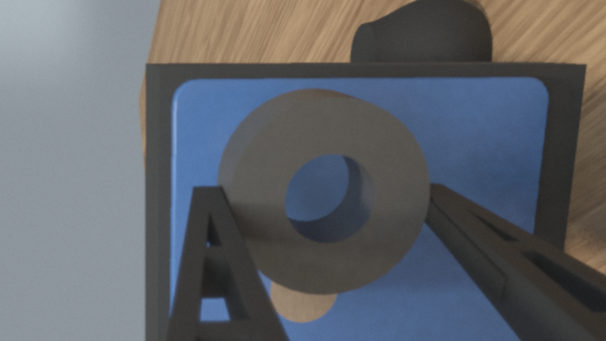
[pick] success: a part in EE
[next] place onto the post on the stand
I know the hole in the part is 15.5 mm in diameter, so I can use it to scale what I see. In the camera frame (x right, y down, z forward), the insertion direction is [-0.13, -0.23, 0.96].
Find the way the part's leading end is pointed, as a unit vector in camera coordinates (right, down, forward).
[-0.05, -0.27, 0.96]
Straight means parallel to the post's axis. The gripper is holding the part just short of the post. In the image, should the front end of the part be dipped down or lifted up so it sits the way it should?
down
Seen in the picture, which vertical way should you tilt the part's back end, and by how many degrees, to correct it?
Up, 2°
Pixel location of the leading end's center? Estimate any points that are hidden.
[307, 180]
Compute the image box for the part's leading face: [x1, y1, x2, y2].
[217, 88, 398, 267]
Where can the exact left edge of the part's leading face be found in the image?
[216, 181]
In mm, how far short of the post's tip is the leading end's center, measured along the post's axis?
3.1 mm
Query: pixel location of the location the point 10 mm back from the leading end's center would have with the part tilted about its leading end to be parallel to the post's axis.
[326, 190]
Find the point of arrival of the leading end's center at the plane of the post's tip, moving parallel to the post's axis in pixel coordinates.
[302, 178]
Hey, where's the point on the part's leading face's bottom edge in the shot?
[302, 268]
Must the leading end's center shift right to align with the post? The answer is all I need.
yes
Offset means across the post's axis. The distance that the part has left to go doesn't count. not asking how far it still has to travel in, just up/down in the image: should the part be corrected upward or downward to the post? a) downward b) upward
a
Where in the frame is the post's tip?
[304, 289]
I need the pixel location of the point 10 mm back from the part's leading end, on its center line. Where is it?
[322, 192]
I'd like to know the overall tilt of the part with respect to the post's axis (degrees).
5
